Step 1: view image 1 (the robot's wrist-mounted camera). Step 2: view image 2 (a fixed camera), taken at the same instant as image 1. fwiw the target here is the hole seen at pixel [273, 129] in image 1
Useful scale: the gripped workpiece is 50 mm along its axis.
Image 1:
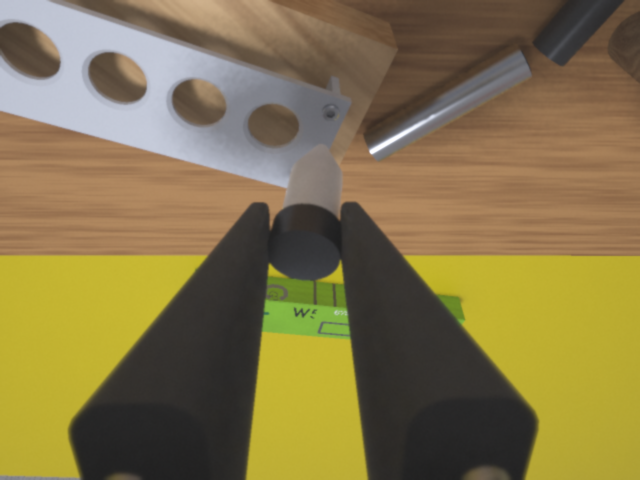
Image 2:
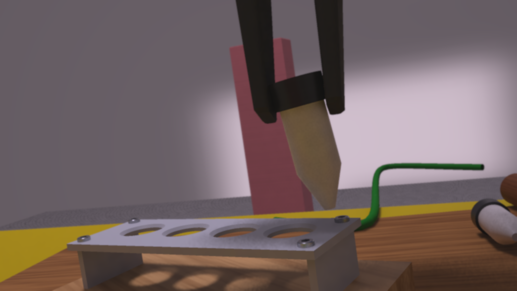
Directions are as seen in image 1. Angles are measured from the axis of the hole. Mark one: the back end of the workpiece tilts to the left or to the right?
left
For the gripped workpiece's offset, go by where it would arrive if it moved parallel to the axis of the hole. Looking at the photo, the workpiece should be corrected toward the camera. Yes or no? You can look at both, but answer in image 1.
Yes
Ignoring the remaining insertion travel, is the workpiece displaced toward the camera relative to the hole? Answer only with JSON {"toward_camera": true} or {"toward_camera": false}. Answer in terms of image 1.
{"toward_camera": false}
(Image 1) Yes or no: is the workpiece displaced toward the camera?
No
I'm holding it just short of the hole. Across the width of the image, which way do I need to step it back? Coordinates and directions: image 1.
To the left.
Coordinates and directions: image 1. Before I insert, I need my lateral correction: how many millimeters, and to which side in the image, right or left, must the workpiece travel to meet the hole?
17.0 mm, left
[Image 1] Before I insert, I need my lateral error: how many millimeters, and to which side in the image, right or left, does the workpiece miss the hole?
17.0 mm, right
